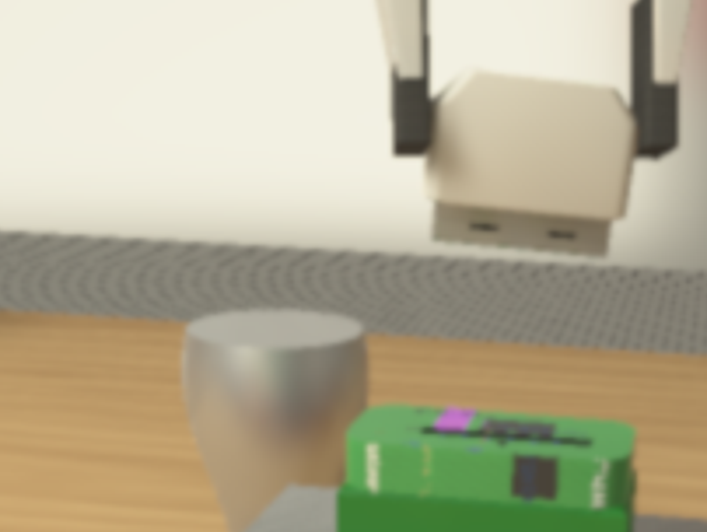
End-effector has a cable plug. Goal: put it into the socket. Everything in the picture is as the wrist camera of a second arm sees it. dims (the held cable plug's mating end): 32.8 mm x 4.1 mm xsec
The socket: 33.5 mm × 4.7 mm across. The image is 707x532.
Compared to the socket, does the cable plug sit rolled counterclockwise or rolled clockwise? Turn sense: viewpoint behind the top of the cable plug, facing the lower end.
Counterclockwise

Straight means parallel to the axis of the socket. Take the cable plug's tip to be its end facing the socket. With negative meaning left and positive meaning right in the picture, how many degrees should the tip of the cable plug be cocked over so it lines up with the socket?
5.2°

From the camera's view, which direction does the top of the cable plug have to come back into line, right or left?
Left

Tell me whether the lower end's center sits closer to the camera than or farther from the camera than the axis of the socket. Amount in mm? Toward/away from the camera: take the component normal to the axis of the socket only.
Unclear from this view: somewhere between 6.0 mm closer and 5.0 mm farther. A closer look or another angle would help.

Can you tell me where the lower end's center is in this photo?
[518, 247]

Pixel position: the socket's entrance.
[506, 436]

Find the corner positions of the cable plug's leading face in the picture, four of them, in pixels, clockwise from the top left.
[429, 237], [602, 254], [606, 258], [432, 241]

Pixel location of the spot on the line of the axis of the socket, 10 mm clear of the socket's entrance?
[508, 386]

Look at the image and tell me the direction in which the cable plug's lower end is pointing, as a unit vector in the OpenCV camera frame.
[-0.12, 0.92, 0.38]

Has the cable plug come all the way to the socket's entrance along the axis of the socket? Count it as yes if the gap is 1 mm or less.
No

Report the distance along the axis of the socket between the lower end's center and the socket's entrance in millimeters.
36.3 mm

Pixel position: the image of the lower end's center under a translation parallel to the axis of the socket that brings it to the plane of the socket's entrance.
[511, 436]
